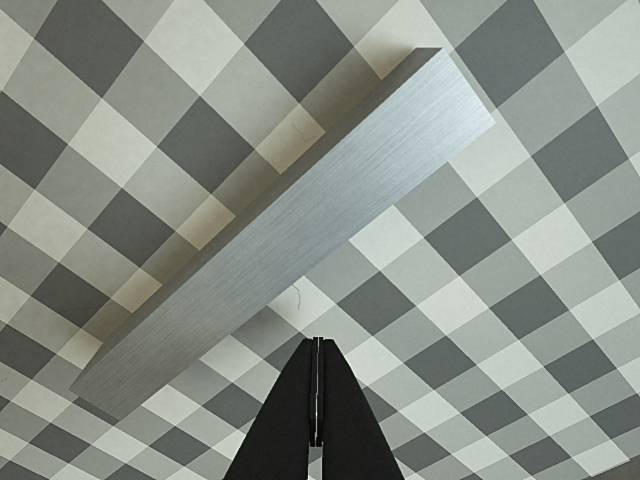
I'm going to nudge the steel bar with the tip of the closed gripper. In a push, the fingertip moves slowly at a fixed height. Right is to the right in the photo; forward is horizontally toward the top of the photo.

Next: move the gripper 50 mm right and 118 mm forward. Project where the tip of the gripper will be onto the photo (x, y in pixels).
(513, 1)

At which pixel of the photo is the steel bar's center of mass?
(249, 258)

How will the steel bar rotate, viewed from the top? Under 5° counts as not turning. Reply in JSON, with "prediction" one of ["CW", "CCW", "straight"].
{"prediction": "CCW"}
